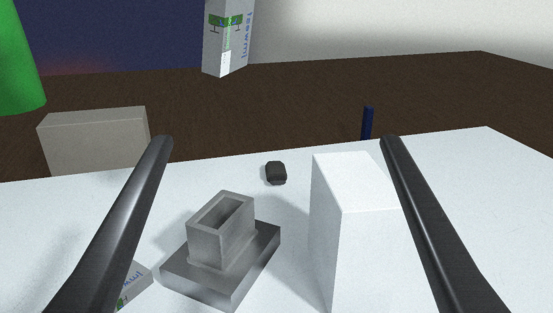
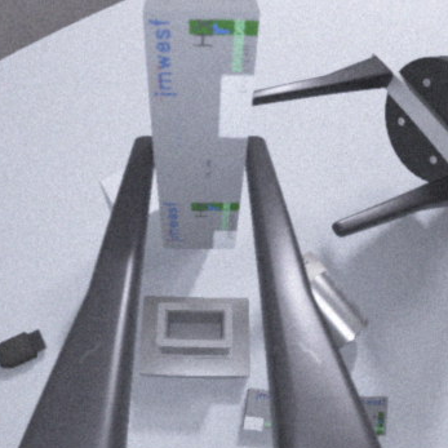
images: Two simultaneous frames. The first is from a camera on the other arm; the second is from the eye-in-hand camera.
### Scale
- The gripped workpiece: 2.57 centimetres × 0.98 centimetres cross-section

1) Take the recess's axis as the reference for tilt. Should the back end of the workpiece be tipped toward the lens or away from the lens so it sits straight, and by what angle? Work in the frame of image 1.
Away from the lens, 5.9°
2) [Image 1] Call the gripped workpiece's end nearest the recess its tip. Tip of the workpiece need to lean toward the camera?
Yes
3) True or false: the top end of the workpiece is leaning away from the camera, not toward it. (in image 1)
False
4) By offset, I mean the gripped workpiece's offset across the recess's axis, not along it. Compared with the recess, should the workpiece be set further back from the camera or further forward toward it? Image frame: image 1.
Further back
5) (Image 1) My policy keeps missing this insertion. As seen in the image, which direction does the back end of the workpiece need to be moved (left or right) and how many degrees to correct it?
Left, 8.2 degrees
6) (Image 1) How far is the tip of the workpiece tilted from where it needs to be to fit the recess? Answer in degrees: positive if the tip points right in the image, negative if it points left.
-8.2°
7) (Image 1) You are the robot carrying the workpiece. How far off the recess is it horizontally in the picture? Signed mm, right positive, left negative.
+7.9 mm
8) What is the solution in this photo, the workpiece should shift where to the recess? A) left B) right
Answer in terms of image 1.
A
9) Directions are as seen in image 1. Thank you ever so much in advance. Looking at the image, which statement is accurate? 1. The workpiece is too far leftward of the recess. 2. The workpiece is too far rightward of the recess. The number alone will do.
2
